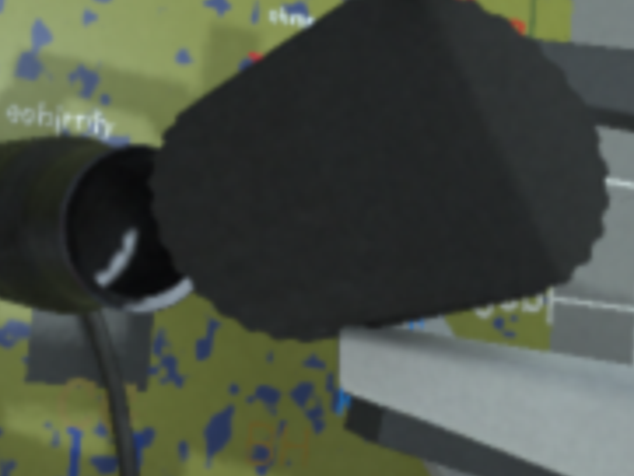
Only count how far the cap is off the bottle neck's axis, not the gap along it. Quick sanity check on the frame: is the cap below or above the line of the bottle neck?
Above

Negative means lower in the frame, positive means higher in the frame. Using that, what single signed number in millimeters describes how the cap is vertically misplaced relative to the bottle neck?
+3.0 mm

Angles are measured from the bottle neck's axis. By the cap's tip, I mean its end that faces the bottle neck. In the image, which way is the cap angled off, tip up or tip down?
Tip down

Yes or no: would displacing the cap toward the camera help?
Yes
